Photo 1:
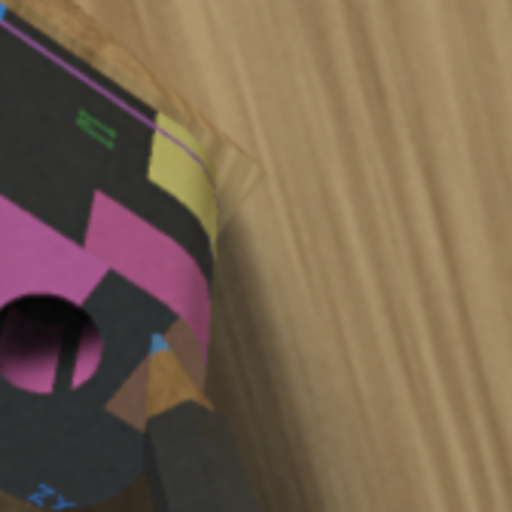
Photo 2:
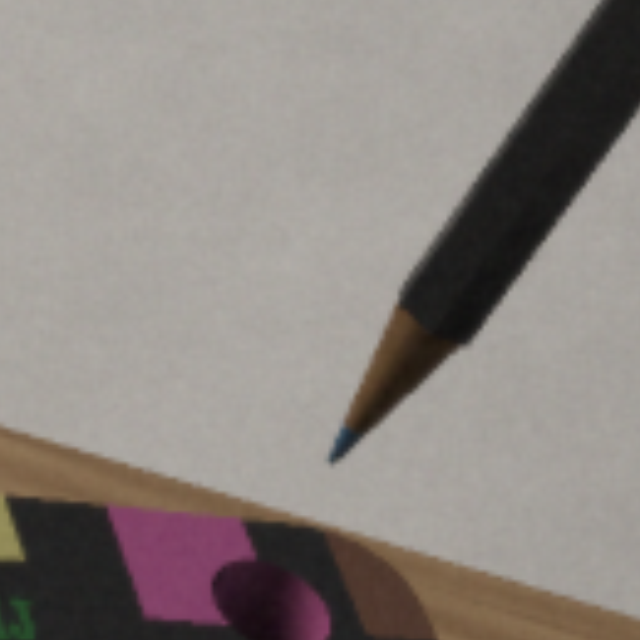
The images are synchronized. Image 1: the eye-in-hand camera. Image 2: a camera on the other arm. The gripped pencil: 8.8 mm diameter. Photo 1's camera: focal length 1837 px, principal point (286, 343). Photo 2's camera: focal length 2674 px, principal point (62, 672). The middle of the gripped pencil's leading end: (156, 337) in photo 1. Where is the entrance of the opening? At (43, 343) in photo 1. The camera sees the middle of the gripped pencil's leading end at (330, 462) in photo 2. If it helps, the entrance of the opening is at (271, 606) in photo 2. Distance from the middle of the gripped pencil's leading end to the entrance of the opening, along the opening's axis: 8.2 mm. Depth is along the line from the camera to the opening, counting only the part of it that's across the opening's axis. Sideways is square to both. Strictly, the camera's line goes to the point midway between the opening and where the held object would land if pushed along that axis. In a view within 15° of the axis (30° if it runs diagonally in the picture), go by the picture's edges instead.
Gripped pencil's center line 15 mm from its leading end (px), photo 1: (180, 421)
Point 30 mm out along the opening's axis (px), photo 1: (6, 511)
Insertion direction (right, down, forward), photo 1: [0.00, -0.51, 0.86]
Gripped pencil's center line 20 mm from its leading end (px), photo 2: (446, 298)
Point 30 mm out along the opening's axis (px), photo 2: (412, 371)
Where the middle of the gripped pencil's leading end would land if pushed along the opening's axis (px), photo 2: (295, 521)
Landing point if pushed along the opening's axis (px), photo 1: (161, 297)

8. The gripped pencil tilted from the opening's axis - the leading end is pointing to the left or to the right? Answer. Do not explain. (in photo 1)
Left

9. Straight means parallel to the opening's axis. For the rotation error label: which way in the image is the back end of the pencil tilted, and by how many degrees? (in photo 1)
Right, 12°

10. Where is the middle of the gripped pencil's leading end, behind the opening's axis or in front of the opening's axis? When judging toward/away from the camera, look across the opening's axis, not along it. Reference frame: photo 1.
In front

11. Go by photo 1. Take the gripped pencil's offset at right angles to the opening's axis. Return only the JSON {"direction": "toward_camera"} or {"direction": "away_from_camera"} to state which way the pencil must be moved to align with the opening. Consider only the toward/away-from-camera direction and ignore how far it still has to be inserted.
{"direction": "away_from_camera"}
